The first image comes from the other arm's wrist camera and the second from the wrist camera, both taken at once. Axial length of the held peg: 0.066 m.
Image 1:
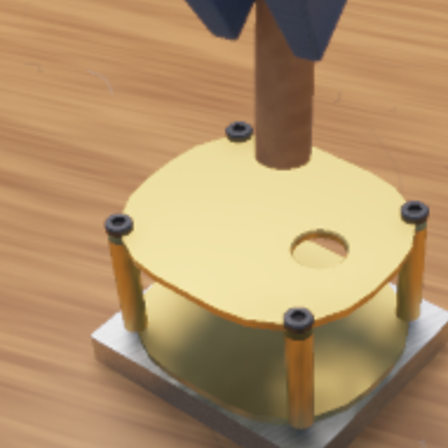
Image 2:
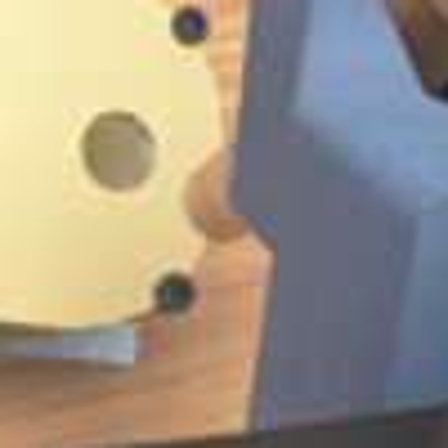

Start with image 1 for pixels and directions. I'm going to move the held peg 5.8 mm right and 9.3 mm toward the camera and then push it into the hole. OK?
Not yet. That move goes the wrong way. Tilt the held peg's tail end 3° left and 9° toward the camera, pivoting on its leading end. Shift the held peg 5.8 mm right and 9.3 mm away from the camera. Then push it straight in.

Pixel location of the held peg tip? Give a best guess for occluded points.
(282, 155)

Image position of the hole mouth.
(319, 248)

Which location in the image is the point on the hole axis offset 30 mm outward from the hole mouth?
(318, 108)

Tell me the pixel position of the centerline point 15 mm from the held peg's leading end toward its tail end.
(284, 66)

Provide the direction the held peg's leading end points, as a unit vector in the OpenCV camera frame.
[-0.01, 0.76, 0.65]

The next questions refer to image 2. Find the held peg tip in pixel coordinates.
(220, 202)

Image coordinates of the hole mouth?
(120, 151)

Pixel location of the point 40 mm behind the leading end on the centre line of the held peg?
(396, 53)

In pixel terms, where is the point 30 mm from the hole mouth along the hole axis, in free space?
(222, 97)

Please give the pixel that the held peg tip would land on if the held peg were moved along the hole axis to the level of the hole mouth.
(123, 238)

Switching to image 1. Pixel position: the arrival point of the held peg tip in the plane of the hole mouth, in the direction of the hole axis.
(287, 285)
